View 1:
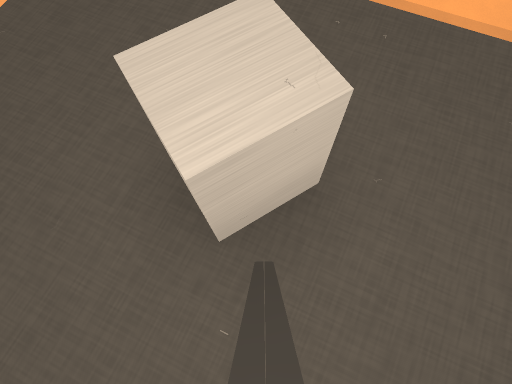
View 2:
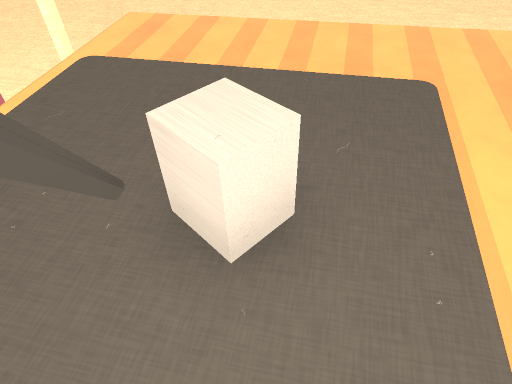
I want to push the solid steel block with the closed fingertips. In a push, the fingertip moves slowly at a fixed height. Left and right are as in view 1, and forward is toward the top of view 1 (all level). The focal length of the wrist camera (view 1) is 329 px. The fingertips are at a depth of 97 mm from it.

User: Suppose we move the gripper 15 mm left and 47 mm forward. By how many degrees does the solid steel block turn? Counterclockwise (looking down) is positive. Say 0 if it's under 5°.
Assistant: -19
